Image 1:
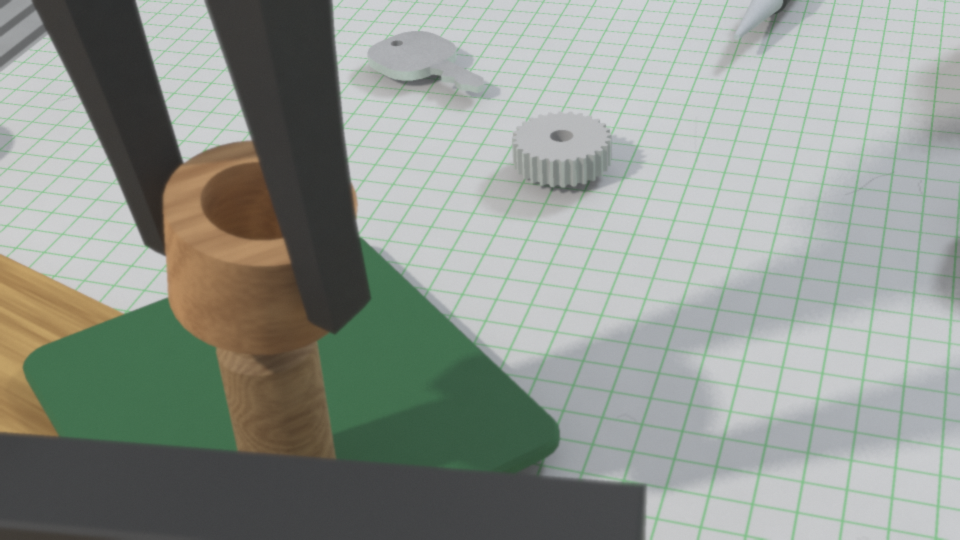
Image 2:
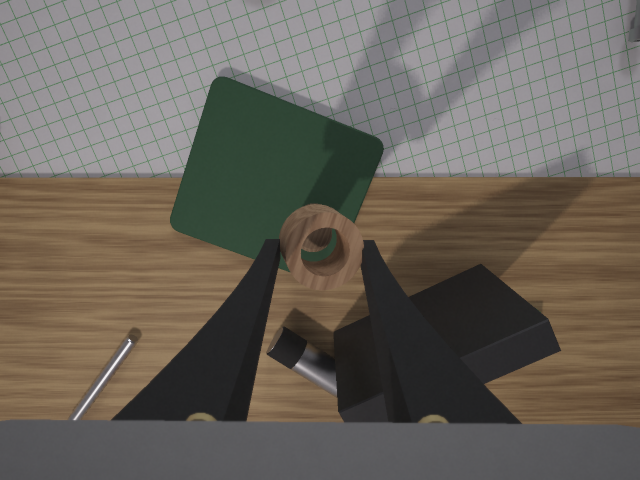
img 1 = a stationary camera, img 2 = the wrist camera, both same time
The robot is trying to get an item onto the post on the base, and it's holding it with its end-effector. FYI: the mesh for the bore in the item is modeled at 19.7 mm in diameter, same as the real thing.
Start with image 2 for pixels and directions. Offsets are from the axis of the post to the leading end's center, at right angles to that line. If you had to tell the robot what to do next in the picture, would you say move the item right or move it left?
I'd say move it left.
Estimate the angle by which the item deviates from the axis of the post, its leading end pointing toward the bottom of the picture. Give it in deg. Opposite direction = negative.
-0.1
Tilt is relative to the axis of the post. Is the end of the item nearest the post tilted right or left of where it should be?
left
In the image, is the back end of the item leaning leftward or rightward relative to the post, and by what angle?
Rightward, 12.7°
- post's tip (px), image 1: (264, 334)
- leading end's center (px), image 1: (260, 289)
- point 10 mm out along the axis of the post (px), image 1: (256, 289)
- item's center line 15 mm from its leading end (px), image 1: (261, 225)
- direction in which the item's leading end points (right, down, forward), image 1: [-0.12, 0.72, 0.68]
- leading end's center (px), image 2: (314, 239)
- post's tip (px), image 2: (312, 234)
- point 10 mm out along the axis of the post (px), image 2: (312, 239)
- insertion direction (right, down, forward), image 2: [-0.01, -0.24, 0.97]
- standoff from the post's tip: 11 mm
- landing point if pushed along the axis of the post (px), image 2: (315, 234)
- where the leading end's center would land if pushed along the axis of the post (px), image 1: (269, 336)
